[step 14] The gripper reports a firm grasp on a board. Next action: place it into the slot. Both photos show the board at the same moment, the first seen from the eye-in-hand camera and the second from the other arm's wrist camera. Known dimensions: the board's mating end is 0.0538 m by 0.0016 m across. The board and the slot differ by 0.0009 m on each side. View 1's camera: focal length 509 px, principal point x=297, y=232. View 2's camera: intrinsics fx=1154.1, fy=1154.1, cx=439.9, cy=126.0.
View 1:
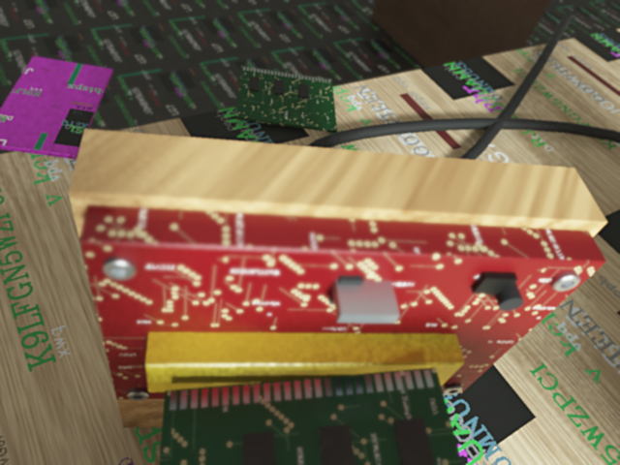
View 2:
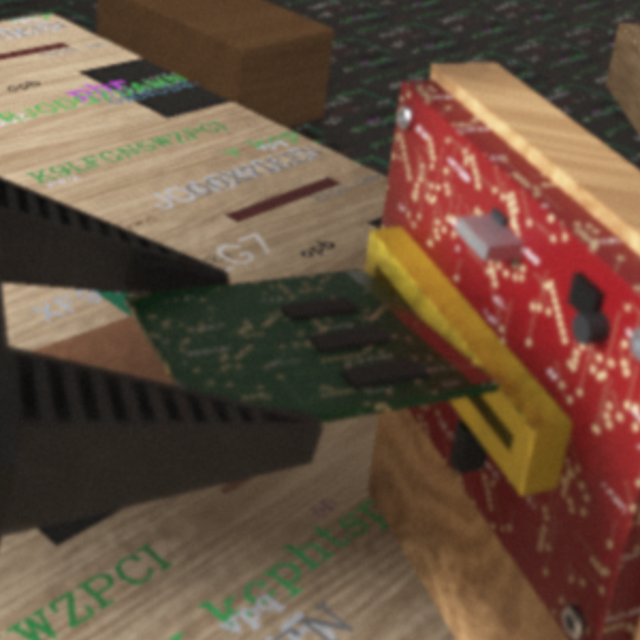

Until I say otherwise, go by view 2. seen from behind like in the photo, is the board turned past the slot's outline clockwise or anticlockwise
anticlockwise
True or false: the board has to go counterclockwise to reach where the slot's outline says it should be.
False.
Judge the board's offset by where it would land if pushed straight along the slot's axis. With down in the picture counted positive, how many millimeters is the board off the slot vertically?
-4.6 mm
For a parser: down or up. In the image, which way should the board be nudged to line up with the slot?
down
